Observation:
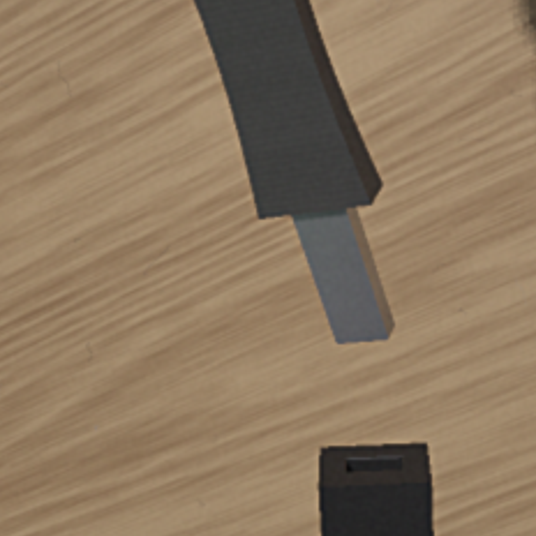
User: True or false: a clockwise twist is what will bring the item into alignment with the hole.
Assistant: False
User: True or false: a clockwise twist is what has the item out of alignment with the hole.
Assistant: True
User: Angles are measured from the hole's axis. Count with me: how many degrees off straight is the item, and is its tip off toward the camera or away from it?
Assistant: 7.0 degrees, away from the camera.
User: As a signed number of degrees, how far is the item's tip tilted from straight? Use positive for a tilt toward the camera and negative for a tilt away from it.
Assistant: -7.0°
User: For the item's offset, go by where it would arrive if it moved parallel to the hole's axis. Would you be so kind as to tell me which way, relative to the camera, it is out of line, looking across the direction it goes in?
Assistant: Toward the camera
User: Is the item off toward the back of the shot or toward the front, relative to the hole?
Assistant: Toward the front
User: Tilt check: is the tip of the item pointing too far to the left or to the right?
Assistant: right
